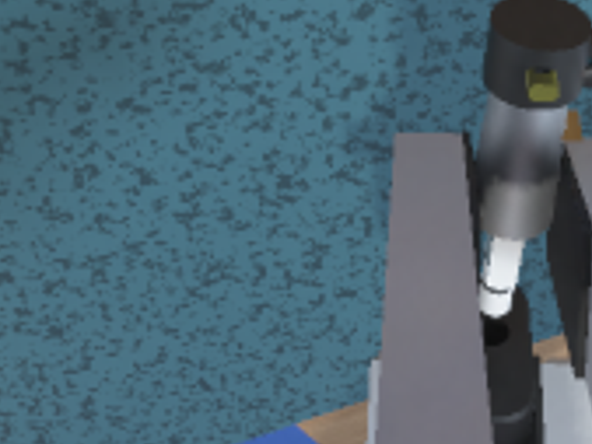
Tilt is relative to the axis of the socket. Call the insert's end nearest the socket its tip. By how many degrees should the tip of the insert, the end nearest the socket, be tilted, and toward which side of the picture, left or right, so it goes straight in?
2° to the right
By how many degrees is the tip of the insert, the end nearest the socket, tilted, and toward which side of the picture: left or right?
2° to the left
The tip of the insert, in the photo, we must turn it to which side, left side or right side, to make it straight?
right
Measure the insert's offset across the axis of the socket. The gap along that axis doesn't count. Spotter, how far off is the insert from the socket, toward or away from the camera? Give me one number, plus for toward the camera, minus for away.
-1.4 mm
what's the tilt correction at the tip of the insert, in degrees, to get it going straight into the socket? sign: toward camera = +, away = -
-5°
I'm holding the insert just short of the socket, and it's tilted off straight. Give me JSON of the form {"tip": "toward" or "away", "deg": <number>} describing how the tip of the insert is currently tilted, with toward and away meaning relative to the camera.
{"tip": "toward", "deg": 5}
